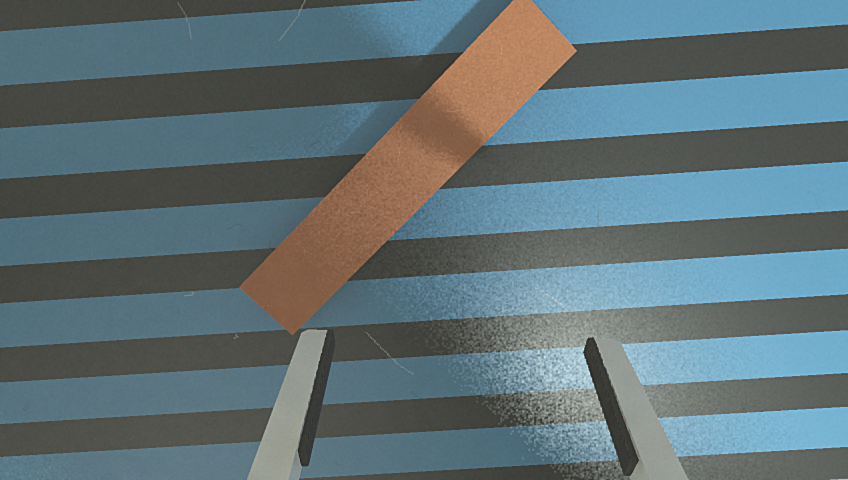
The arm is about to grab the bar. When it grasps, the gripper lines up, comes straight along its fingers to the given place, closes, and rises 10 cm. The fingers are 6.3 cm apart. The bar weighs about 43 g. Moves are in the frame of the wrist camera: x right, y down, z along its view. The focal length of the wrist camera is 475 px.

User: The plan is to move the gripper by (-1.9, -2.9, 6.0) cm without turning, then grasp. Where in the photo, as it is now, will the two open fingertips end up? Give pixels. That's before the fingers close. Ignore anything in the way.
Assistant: (313, 228) and (480, 233)

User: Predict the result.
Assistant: A finger hits the bar on the way in.

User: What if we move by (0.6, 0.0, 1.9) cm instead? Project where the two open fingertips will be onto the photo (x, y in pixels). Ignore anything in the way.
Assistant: (368, 323) and (583, 329)

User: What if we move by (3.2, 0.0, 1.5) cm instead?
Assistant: (456, 325) and (677, 332)

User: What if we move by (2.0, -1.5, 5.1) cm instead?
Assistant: (418, 266) and (593, 271)

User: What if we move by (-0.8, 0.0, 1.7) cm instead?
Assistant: (319, 324) and (539, 331)

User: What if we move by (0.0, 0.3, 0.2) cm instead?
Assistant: (336, 347) and (581, 355)

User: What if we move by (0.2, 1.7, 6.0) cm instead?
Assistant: (371, 349) and (537, 354)
